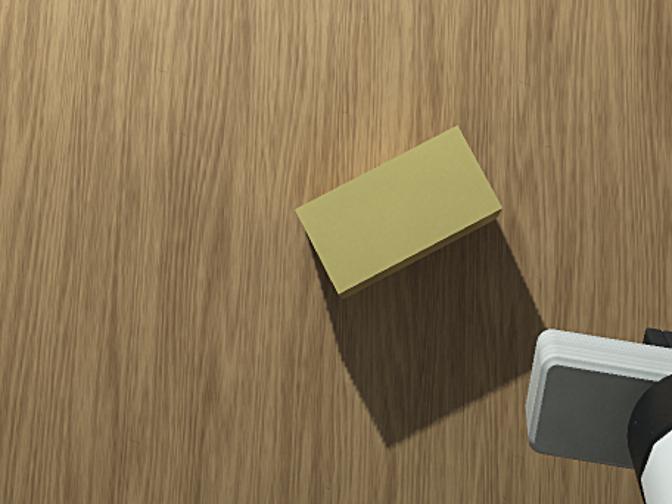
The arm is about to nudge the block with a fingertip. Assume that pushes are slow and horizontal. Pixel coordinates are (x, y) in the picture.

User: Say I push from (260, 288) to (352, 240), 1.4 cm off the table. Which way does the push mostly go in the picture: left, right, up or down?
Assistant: right

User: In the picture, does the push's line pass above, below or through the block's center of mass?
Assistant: Through it

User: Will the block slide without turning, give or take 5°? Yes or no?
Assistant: Yes
